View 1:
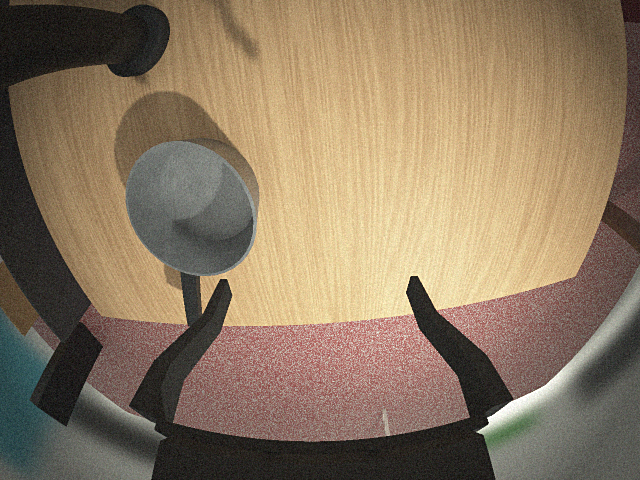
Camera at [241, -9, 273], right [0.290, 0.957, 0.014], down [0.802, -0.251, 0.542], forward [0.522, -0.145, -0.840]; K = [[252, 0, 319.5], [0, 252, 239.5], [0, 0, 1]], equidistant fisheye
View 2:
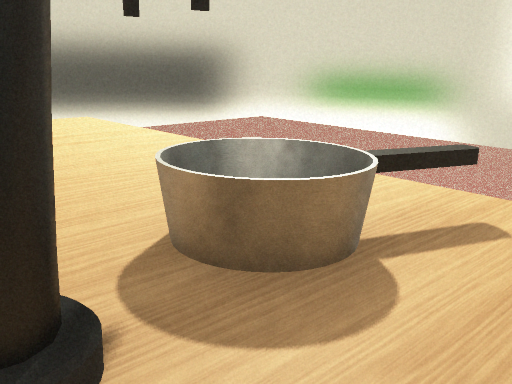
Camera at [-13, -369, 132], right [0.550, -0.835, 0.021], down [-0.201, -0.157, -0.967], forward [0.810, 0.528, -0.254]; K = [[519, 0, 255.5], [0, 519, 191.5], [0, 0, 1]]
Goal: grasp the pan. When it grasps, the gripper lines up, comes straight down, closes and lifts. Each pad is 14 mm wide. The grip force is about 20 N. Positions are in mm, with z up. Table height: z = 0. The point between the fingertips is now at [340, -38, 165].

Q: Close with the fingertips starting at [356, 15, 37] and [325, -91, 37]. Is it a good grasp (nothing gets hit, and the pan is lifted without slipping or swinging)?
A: No.
